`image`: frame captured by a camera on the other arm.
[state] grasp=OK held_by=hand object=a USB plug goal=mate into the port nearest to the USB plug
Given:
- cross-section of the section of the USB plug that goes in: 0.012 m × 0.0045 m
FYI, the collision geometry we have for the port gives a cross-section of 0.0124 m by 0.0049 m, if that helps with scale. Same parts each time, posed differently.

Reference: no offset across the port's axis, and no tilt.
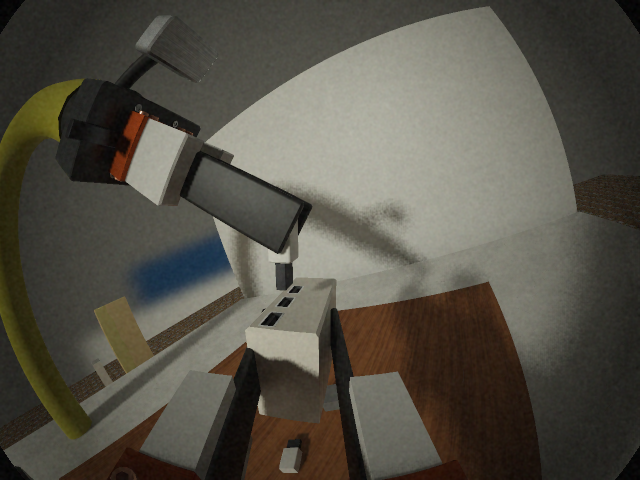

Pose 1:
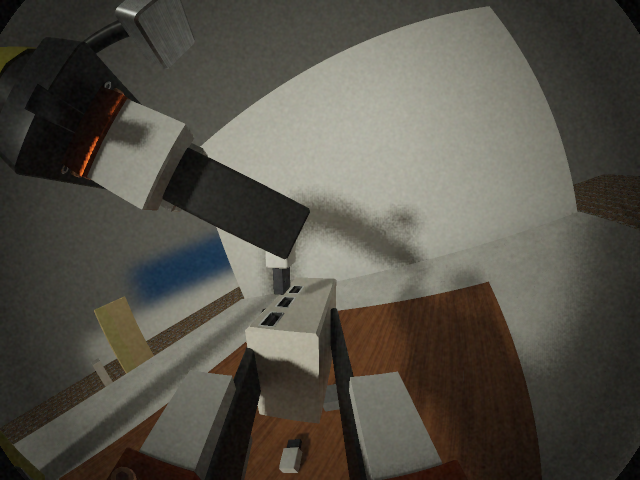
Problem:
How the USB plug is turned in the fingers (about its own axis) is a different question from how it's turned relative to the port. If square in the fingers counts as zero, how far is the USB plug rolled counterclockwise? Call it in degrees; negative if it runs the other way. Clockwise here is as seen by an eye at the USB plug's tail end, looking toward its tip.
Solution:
-23
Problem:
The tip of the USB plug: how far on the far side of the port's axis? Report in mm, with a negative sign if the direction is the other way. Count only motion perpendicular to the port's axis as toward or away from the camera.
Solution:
+1
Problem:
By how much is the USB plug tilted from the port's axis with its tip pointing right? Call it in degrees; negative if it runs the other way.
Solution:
0
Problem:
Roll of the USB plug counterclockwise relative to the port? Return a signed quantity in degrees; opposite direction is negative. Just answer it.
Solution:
+1

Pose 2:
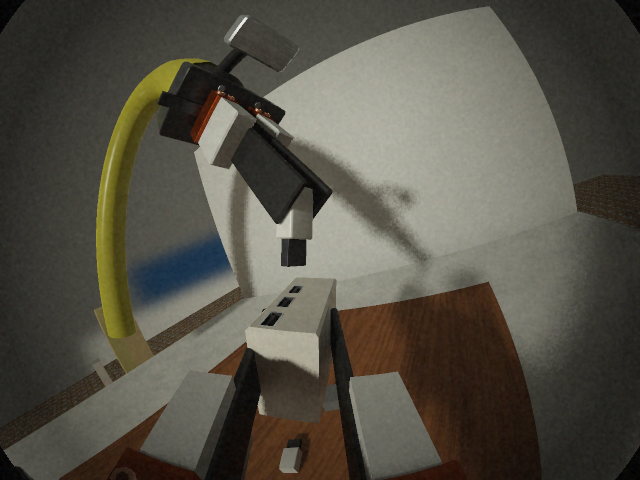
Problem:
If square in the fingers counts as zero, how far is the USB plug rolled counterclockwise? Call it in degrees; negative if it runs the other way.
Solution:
-1
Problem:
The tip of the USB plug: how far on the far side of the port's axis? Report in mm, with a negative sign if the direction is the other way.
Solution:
+2
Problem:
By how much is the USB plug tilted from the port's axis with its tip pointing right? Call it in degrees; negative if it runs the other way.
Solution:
-3
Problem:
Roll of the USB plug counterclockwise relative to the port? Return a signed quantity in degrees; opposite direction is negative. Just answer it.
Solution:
-29

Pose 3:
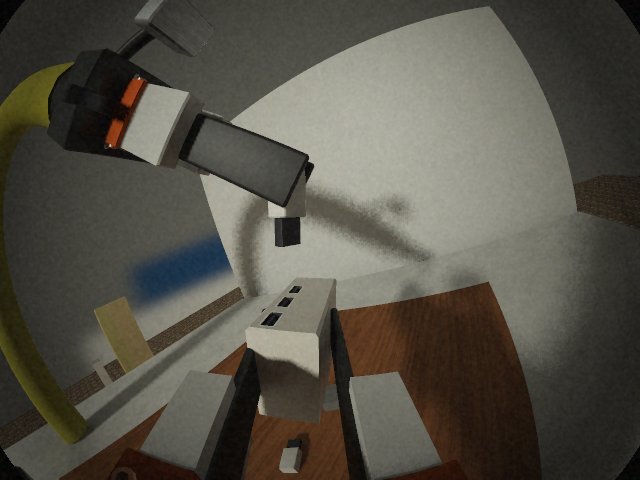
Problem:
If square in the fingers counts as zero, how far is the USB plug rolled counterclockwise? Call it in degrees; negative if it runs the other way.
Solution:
-30
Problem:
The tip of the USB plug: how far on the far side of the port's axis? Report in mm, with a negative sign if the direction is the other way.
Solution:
0
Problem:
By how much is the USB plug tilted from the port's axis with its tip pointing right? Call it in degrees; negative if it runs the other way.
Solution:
+1
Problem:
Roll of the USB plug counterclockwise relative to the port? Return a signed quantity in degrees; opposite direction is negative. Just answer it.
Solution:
-26

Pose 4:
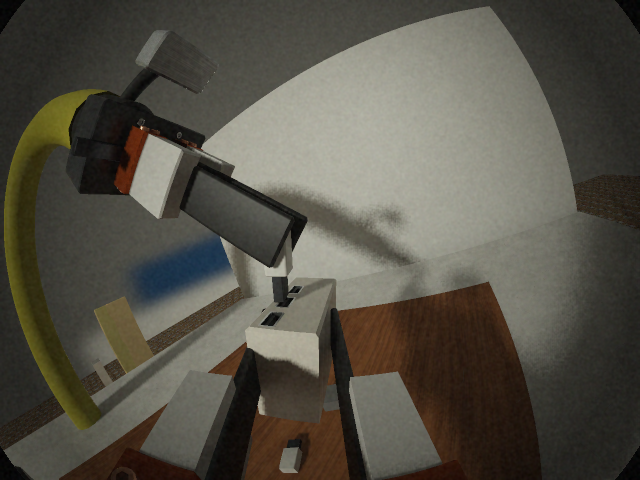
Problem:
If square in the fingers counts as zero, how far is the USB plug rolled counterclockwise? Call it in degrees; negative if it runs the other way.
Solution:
+9
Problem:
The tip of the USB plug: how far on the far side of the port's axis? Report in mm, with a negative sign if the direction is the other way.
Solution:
+2
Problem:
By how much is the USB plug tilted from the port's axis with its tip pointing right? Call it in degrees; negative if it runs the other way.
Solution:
+2
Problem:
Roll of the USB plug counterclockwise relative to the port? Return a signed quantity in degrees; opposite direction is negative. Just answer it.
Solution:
+5
